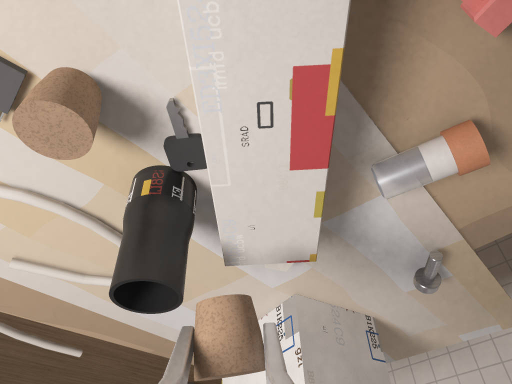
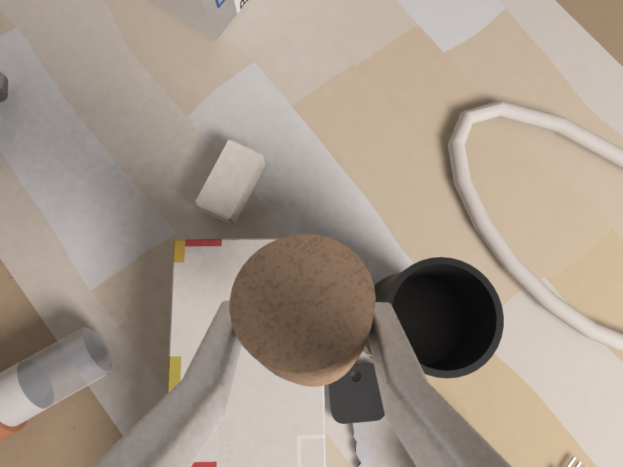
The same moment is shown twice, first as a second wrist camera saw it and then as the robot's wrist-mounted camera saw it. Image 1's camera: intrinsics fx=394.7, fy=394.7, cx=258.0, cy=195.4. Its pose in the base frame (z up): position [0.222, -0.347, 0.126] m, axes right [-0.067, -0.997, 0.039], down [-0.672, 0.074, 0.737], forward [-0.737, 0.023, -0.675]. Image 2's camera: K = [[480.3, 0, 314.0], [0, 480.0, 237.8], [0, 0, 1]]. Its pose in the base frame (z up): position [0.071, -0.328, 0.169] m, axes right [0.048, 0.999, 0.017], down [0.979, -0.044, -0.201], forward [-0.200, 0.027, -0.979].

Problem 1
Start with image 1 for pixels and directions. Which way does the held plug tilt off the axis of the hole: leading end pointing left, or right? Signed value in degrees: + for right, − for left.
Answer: -8.9

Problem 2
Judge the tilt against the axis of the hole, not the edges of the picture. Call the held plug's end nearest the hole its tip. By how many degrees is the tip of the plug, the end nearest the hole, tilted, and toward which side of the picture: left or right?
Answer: 8.9° to the left

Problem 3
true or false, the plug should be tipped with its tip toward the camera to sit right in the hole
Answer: false

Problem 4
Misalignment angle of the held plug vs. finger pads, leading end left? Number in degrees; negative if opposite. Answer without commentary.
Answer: 5.9

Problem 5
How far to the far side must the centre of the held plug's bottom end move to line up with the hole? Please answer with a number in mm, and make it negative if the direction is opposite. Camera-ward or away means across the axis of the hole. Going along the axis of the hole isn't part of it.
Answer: 12.7
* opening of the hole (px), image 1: (146, 297)
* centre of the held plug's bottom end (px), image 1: (224, 301)
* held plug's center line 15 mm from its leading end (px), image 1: (228, 339)
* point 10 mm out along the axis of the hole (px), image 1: (143, 319)
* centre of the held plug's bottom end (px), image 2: (314, 339)
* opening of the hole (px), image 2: (444, 316)
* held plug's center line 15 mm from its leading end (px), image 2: (308, 320)
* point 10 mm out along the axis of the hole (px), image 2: (455, 314)
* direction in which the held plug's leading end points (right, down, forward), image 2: [0.08, 0.46, 0.88]
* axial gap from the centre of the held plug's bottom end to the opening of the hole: 6.7 mm
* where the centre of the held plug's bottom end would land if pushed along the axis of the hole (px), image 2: (313, 338)
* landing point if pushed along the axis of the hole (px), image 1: (224, 287)
